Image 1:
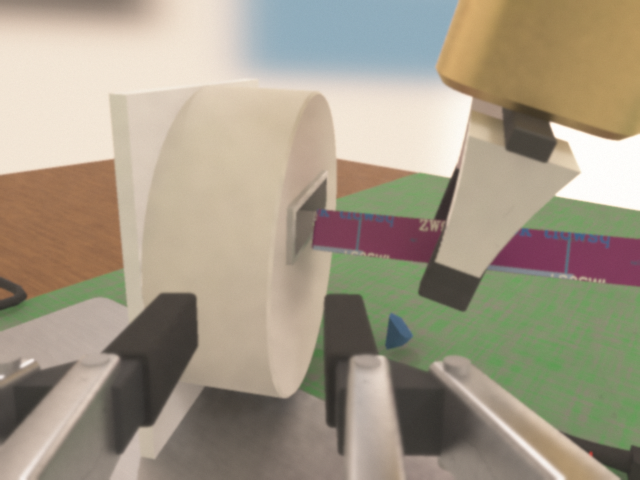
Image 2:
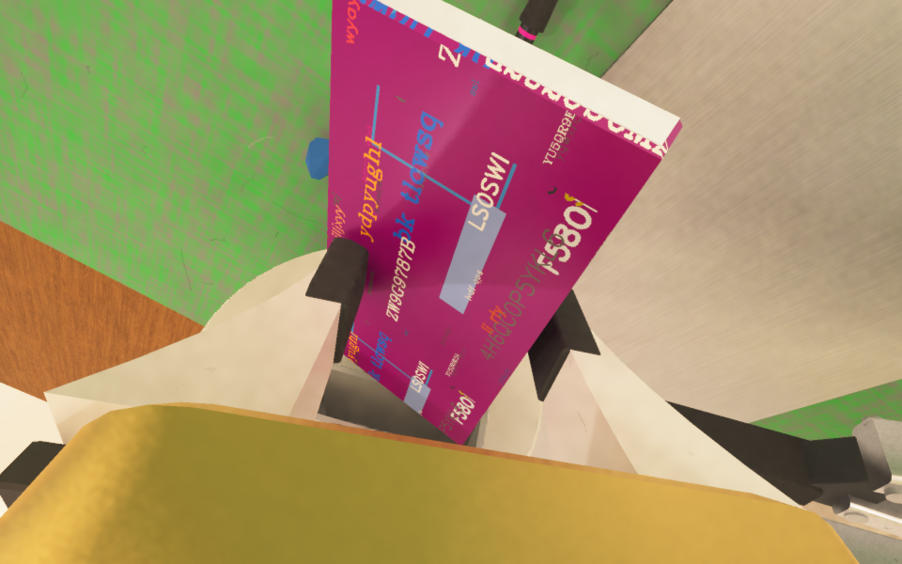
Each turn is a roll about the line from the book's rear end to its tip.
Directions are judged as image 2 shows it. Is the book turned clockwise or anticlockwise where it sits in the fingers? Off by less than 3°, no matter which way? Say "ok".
clockwise
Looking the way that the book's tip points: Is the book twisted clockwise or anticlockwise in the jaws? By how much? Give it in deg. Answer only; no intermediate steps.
clockwise, 30°
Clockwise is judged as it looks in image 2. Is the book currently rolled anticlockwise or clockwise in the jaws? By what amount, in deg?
clockwise, 30°
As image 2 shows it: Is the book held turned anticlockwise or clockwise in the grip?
clockwise
